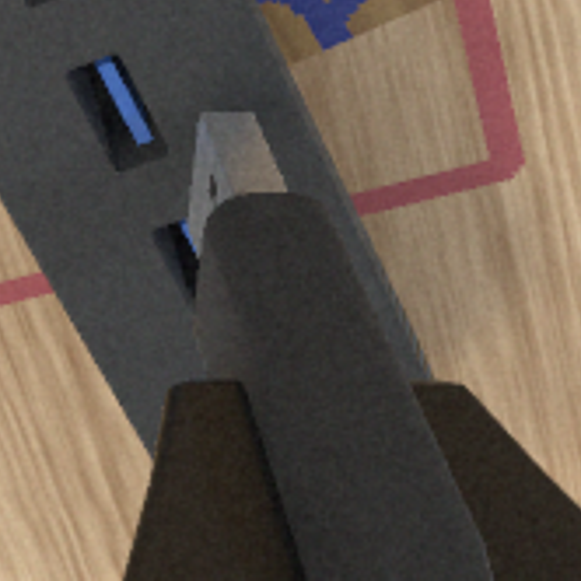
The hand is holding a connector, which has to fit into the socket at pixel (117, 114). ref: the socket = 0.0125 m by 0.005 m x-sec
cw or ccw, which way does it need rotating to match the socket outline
ccw
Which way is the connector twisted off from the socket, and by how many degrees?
Clockwise, 27°
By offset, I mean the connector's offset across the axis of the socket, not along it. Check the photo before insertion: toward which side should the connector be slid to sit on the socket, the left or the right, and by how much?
The left, 6.7 mm
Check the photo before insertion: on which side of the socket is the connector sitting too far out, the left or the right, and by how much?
The right, 6.7 mm
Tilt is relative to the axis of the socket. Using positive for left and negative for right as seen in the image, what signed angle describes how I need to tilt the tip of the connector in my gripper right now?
-2°
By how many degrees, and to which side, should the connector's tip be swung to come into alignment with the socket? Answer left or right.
2 degrees, right
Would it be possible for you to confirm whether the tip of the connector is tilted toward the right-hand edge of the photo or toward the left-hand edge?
It is tilted toward the left-hand edge.
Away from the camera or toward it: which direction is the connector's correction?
Toward the camera.
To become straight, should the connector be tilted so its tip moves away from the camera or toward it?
It should be tilted so its tip moves toward the camera.
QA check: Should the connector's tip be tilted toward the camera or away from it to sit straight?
The tip should be tilted 5° toward the camera.
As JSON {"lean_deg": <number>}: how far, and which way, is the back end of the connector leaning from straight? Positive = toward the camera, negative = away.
{"lean_deg": 5}
